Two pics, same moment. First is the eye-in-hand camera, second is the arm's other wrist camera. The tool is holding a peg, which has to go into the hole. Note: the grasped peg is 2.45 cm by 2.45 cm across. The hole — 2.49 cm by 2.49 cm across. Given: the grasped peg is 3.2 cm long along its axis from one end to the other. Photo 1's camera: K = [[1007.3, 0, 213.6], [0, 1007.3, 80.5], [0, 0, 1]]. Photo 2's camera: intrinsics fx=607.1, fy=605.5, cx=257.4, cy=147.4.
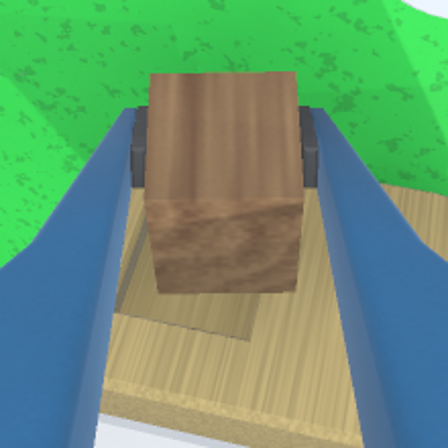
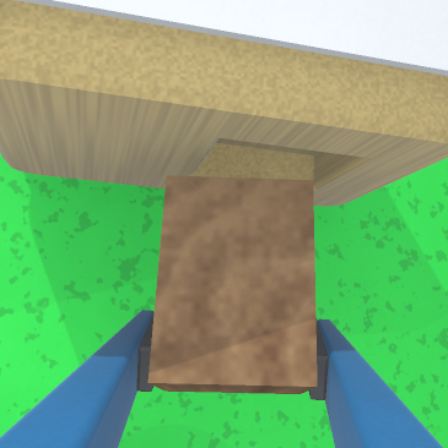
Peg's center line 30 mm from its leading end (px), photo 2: (233, 374)
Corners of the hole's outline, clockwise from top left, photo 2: (221, 140), (364, 159), (313, 188), (195, 174)
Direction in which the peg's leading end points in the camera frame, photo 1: [0.02, 0.61, 0.79]
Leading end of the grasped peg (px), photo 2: (239, 202)
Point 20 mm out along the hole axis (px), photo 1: (193, 197)

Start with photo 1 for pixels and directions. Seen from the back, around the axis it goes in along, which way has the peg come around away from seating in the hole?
Counterclockwise
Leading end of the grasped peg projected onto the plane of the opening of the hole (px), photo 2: (241, 169)
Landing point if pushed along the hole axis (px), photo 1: (225, 252)
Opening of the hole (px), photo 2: (273, 167)
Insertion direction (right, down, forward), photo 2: [0.05, -0.96, 0.29]
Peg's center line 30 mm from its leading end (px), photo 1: (223, 140)

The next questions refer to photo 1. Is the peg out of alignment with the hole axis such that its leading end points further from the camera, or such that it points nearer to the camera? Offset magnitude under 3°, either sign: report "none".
Further
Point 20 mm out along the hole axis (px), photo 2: (267, 278)

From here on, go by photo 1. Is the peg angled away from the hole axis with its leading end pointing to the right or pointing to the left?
Right

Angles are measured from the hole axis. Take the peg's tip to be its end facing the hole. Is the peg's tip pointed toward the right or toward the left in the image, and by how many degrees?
Toward the right, 2°
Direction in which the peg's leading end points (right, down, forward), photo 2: [0.02, -0.91, 0.42]
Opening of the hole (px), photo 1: (194, 265)

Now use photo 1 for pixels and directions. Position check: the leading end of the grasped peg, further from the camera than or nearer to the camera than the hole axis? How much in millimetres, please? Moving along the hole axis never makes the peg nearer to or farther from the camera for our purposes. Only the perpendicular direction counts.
Further, 3 mm

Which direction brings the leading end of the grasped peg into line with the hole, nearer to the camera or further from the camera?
Nearer
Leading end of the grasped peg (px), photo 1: (226, 232)
